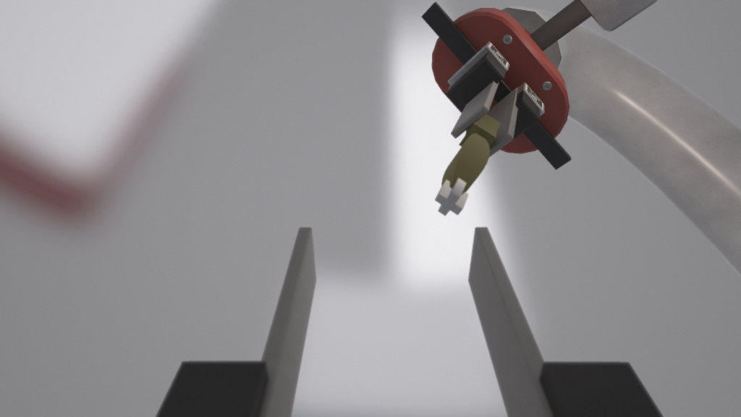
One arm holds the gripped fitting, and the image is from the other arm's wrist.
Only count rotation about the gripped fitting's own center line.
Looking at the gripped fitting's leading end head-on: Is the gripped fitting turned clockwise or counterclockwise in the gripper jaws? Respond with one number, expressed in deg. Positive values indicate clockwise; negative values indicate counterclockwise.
-16
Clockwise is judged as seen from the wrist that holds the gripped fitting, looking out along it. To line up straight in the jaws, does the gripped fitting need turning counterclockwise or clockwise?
Counterclockwise
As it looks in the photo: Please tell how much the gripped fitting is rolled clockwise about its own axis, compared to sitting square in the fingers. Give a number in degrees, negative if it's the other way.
-16
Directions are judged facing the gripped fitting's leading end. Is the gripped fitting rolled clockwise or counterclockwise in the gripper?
Counterclockwise
